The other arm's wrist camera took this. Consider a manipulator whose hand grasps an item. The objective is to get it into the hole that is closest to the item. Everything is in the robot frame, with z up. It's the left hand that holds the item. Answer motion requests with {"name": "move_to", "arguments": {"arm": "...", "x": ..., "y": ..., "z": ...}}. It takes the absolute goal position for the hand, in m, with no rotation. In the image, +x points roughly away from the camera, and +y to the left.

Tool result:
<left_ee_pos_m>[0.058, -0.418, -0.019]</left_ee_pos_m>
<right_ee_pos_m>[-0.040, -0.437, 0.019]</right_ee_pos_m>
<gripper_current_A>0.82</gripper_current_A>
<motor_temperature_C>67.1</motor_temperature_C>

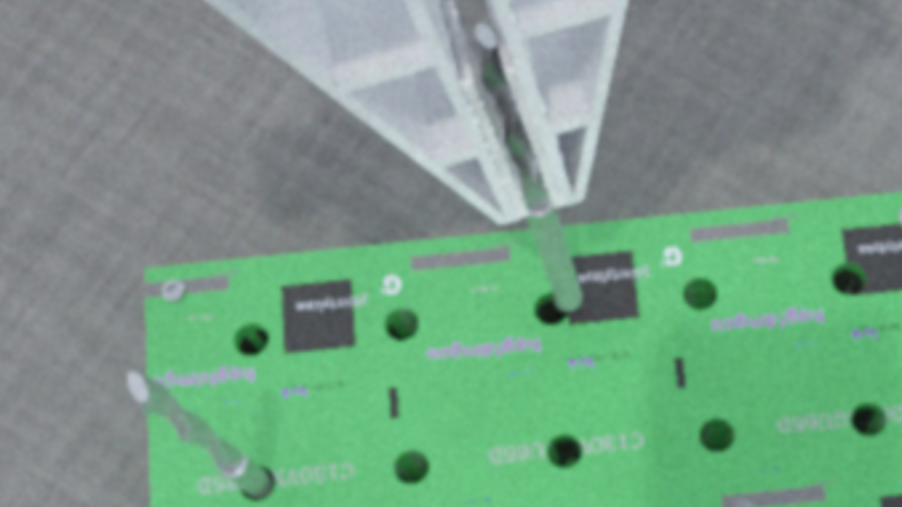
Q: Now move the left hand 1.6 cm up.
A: {"name": "move_to", "arguments": {"arm": "left", "x": 0.058, "y": -0.418, "z": -0.003}}

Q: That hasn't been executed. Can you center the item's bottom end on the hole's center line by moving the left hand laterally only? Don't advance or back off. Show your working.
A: Now at [0.058, -0.418, -0.019]
Move by [-0.001, 0.003, 0.000]
x: 0.058 - 0.001 = 0.057
y: -0.418 + 0.003 = -0.415
z: -0.019 + 0.000 = -0.019
Answer: {"name": "move_to", "arguments": {"arm": "left", "x": 0.057, "y": -0.415, "z": -0.019}}
